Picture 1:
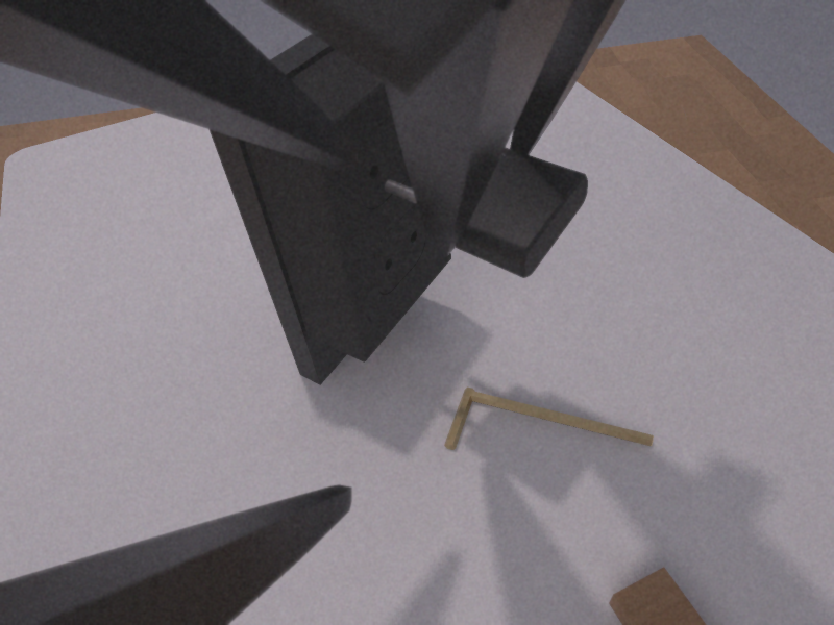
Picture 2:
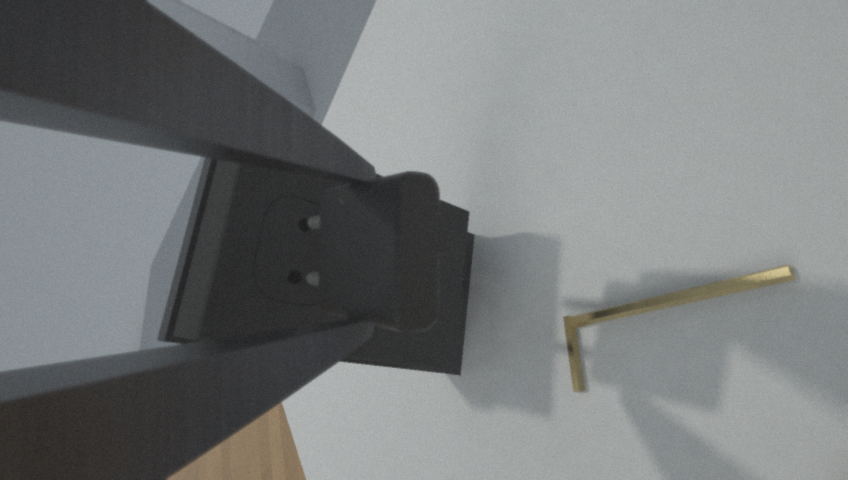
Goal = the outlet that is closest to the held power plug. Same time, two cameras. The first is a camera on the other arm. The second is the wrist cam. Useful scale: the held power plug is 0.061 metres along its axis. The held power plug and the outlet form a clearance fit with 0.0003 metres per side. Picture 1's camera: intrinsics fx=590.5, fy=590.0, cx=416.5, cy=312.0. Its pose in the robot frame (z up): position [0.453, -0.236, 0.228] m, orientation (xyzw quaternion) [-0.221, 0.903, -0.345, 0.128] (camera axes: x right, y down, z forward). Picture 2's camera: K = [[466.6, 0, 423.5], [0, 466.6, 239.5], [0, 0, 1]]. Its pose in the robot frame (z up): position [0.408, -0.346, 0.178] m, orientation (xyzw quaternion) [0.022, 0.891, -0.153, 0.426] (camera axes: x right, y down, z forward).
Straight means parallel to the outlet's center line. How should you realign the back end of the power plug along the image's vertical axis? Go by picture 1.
Tilt it up

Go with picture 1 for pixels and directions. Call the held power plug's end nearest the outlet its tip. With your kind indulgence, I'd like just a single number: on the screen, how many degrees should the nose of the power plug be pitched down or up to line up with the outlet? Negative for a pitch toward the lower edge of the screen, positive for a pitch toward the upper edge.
-4°

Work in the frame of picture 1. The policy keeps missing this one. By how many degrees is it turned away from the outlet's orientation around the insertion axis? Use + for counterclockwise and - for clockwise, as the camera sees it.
13°

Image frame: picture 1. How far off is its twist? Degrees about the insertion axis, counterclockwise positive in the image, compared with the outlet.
+13

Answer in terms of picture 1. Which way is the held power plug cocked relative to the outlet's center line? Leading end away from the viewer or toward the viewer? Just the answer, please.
away

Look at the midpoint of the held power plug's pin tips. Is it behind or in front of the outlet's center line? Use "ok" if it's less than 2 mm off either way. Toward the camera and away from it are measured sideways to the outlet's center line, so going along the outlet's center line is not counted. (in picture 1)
ok

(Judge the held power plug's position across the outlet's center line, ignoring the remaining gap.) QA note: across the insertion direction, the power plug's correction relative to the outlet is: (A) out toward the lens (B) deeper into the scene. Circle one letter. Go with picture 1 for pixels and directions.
A
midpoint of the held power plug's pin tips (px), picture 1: (403, 166)
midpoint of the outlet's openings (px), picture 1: (389, 158)
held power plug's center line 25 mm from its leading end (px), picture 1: (461, 189)
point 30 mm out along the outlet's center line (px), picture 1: (463, 179)
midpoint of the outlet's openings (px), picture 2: (300, 250)
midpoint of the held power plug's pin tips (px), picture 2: (312, 250)
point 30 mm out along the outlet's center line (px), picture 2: (342, 240)
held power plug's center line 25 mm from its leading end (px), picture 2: (347, 250)
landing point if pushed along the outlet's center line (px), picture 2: (304, 252)
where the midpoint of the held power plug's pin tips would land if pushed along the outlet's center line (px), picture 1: (389, 162)

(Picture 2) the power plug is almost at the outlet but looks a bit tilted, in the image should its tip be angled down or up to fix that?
its tip should be angled down.
